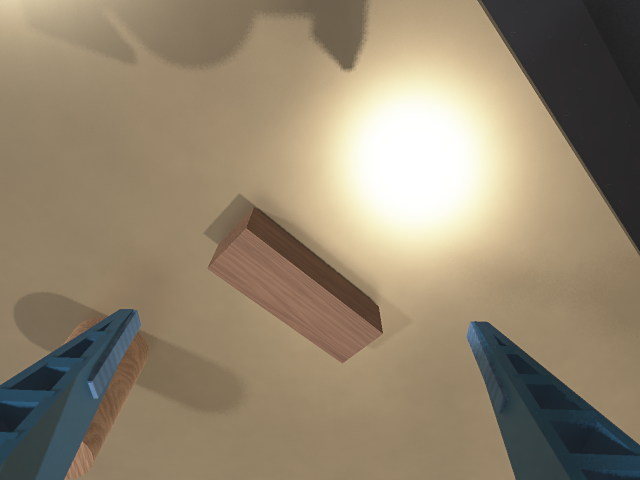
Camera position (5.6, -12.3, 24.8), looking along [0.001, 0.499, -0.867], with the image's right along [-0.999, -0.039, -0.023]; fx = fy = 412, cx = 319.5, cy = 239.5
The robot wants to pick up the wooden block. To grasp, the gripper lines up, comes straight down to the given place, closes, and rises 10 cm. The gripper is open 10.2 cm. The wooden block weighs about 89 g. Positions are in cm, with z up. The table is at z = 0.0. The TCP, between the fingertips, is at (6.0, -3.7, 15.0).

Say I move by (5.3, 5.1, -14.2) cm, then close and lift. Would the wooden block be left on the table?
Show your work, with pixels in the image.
Open fingertips: (159, 233) and (311, 238)
Their height above the table: 0.8 cm
Way in: clear.
The fingers overlap it by 2.2 cm from their tips.
They meet a corner or a slope.
That's too steep for friction to hold.
Answer: Yes.
